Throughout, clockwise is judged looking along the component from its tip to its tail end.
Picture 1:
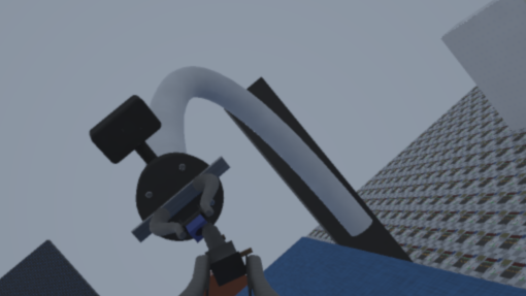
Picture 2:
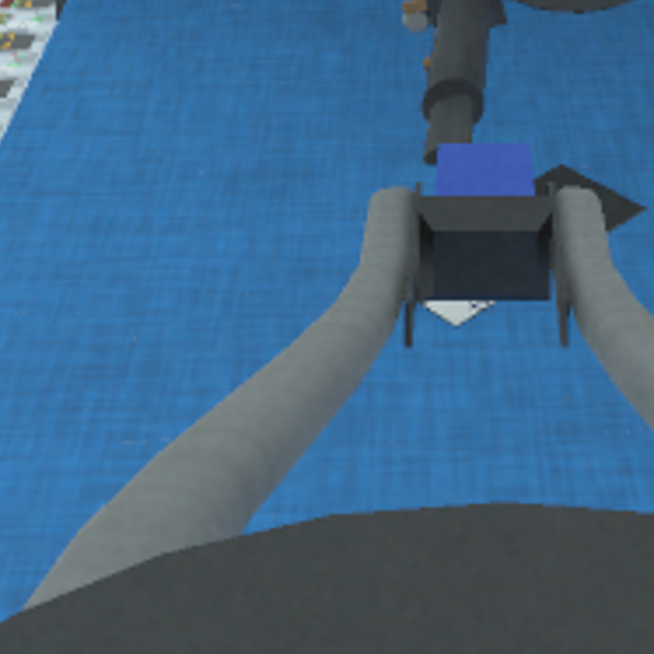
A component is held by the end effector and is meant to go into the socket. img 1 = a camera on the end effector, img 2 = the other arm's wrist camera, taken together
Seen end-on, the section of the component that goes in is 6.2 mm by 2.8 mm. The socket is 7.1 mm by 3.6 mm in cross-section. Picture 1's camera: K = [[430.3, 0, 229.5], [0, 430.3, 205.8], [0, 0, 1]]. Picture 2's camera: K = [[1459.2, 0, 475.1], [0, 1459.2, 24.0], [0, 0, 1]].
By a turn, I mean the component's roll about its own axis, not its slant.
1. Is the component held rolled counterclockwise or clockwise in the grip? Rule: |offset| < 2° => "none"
clockwise

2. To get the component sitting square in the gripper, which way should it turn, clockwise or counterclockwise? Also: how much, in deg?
counterclockwise, 23°
